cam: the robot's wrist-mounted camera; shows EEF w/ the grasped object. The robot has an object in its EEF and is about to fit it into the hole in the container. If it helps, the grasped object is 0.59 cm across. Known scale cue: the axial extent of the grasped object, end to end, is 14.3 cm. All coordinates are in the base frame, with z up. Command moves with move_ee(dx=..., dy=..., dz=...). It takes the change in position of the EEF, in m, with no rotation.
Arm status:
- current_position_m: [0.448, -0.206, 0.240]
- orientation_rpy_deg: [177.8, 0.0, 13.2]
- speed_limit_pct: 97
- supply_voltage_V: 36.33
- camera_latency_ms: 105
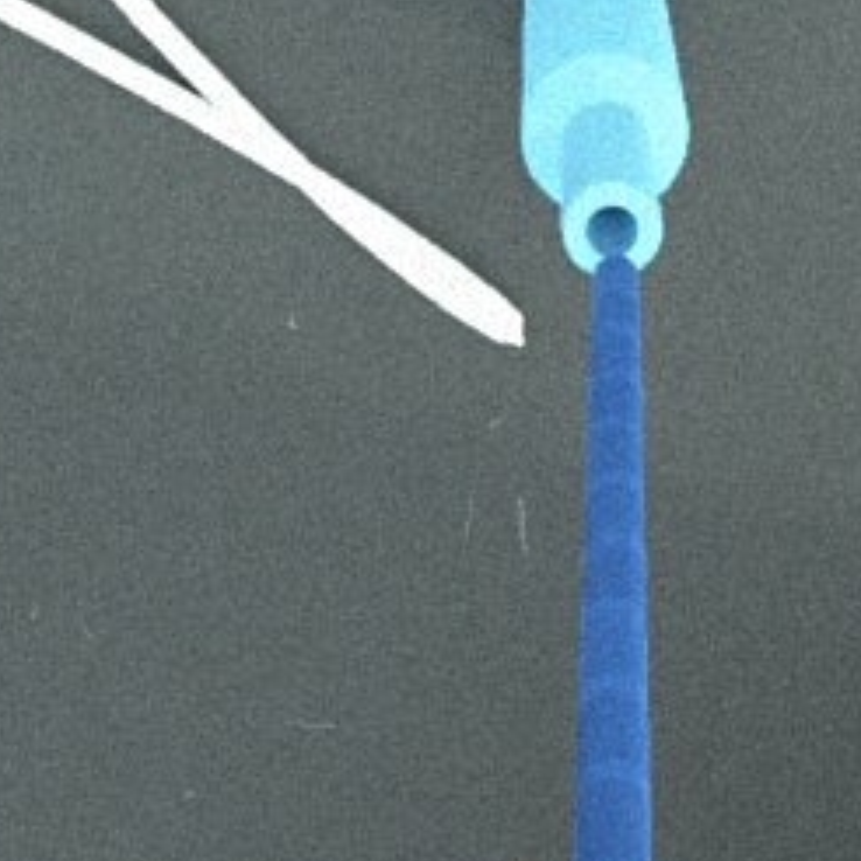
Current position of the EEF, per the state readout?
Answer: [0.448, -0.206, 0.240]
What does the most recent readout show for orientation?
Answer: [177.8, 0.0, 13.2]
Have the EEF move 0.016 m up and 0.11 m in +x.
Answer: move_ee(dx=0.110, dy=0.000, dz=0.016)
